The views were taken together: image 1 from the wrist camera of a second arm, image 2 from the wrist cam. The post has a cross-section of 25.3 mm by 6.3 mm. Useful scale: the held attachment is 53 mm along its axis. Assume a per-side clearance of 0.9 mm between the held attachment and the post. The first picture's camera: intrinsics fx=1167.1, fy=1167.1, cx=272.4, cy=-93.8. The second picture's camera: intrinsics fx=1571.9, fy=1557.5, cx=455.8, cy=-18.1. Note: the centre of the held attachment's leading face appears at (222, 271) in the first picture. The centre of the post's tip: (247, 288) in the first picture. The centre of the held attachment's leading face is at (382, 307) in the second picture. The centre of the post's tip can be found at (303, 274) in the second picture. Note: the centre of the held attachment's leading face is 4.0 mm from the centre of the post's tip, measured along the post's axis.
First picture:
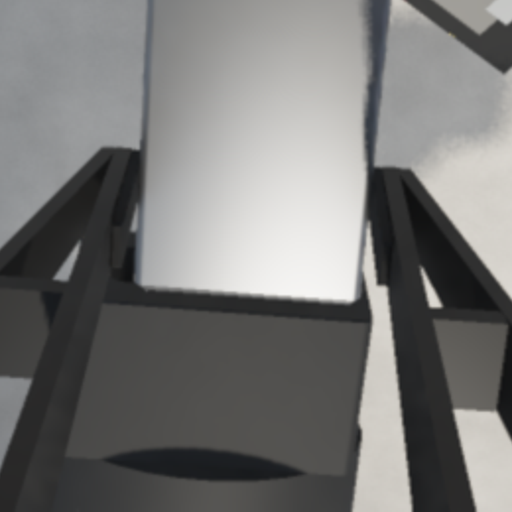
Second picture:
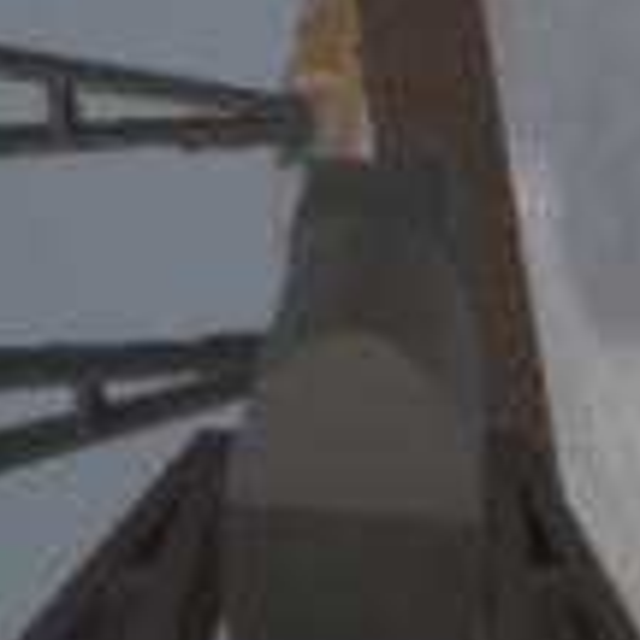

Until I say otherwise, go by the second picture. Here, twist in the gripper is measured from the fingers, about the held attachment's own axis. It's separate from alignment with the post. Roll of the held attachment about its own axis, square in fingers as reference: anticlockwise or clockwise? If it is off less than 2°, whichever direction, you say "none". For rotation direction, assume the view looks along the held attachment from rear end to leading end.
none
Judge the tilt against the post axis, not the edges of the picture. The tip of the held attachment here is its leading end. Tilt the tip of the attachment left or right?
Left
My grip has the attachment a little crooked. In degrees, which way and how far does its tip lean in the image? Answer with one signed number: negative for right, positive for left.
-3°
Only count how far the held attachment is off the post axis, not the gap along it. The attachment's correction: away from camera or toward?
Toward the camera.
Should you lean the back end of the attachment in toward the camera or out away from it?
toward
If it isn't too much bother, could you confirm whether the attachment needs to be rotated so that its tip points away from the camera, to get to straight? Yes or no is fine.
Yes
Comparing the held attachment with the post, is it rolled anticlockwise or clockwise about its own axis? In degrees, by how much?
3° clockwise
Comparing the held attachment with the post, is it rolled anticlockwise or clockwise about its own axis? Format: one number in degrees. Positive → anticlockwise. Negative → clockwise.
-3
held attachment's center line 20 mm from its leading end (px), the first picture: (206, 414)
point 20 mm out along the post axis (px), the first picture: (236, 434)
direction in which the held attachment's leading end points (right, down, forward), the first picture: [0.11, -0.97, -0.23]
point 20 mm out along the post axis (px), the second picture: (294, 340)
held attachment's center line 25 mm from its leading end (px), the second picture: (371, 408)
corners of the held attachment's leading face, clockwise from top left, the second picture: (306, 158), (455, 158), (455, 451), (312, 451)
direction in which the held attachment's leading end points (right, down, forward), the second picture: [0.00, -0.20, 0.98]
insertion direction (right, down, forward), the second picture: [-0.05, -0.16, 0.99]
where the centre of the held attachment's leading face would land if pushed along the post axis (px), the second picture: (382, 295)
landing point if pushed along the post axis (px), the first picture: (224, 242)
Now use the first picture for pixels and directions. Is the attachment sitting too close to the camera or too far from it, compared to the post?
Too far
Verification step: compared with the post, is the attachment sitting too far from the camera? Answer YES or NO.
YES
